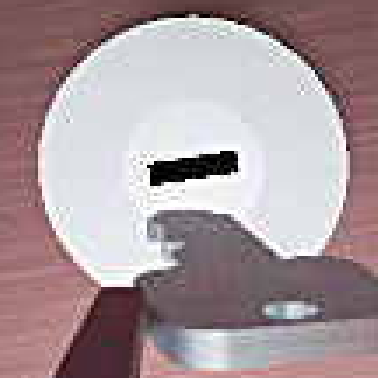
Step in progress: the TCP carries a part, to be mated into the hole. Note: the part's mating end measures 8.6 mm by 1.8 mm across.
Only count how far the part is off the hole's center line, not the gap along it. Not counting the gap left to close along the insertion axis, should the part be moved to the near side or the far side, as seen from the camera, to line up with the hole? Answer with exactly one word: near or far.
far
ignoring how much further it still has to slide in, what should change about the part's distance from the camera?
make it farther
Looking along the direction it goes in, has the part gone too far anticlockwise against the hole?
No
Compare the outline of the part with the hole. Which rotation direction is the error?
Clockwise
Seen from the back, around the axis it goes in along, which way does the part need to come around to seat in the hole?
Counterclockwise
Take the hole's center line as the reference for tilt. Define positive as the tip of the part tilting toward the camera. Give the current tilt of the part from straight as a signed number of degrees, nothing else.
-7
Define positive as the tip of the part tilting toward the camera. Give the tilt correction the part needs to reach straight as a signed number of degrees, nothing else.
7
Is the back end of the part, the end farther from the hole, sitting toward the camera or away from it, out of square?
Toward the camera
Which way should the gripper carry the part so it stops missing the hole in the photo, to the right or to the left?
It should carry it to the right.
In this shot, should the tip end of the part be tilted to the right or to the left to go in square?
It should be tilted to the right.
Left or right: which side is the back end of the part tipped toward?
Right
